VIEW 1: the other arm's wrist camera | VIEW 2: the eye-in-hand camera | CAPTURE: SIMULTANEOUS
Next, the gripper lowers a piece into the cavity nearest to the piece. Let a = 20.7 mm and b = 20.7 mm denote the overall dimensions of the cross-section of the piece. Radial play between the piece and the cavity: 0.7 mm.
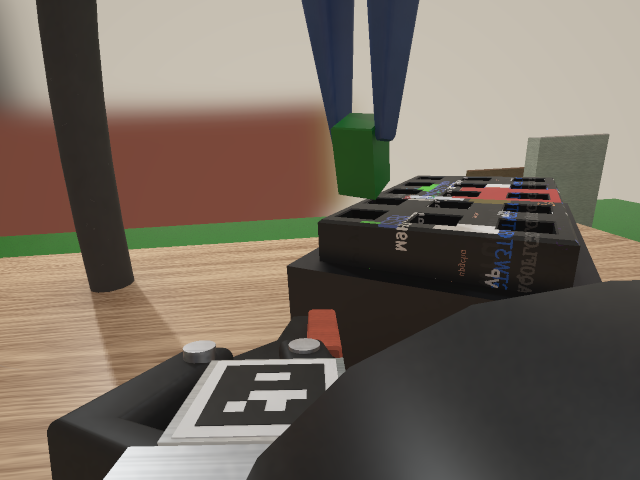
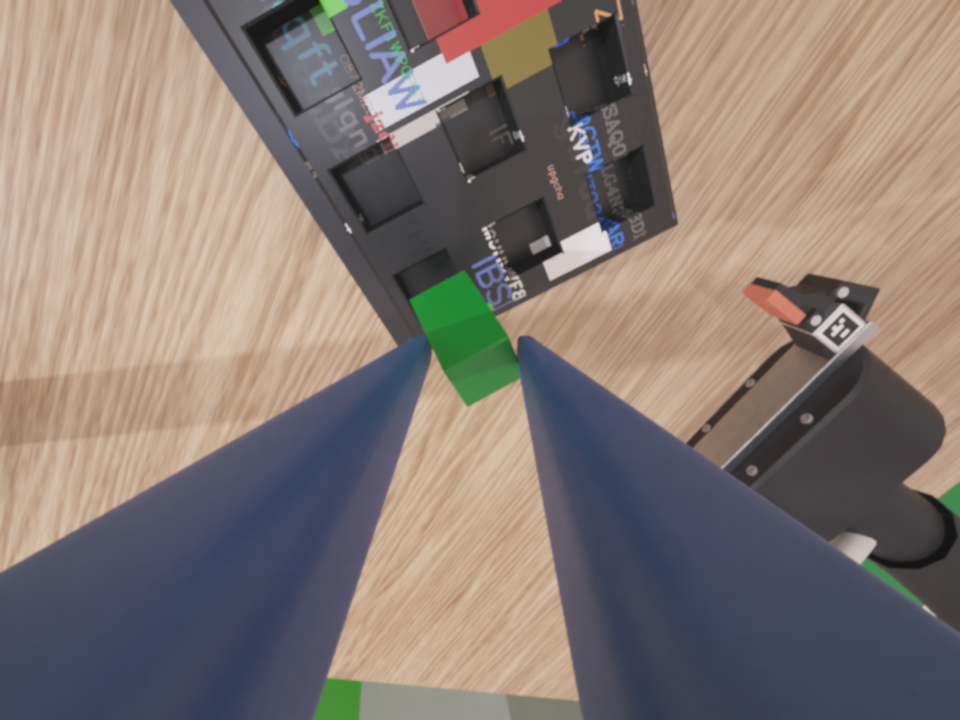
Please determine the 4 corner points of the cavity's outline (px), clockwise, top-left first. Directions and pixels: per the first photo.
x=335, y=216, x=352, y=208, x=388, y=210, x=373, y=219
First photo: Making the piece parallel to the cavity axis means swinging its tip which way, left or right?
left
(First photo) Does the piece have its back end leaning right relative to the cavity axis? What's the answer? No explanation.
no
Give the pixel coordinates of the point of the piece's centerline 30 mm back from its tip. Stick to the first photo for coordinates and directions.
x=360, y=133
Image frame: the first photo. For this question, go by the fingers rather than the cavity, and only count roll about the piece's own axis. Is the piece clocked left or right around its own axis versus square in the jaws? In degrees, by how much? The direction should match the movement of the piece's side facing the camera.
right, 18.5°
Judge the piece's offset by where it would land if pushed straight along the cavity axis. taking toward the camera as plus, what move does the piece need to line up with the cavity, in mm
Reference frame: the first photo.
-4 mm
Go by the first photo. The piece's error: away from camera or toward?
Toward the camera.
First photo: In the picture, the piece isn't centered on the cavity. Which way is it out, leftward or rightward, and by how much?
Rightward, 1 mm
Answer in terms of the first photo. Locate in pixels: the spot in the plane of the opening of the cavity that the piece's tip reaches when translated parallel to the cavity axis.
x=364, y=215
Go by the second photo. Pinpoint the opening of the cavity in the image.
x=433, y=288
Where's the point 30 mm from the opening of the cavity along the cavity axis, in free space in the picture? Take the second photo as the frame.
x=440, y=318
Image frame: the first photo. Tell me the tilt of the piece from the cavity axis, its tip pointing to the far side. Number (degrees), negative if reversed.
20.4
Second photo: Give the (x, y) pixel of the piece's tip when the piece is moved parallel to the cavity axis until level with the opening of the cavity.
x=443, y=291
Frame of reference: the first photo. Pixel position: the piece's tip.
x=364, y=188
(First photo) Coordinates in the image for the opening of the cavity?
x=362, y=213
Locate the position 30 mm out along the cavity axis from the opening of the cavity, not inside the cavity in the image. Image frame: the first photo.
x=361, y=158
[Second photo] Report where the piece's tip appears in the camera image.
x=447, y=304
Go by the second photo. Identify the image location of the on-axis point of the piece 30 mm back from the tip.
x=479, y=361
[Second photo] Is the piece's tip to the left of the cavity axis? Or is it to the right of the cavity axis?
right
